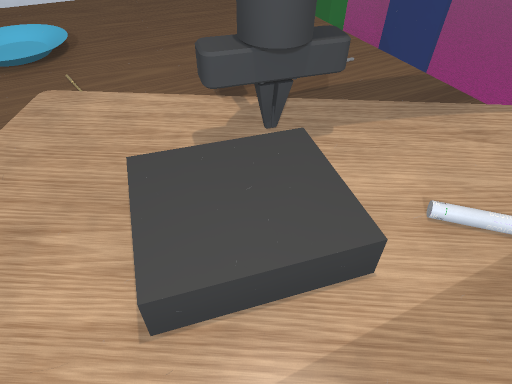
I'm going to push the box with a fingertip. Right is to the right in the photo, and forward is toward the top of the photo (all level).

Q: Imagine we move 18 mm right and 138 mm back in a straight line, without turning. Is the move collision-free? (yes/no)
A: no
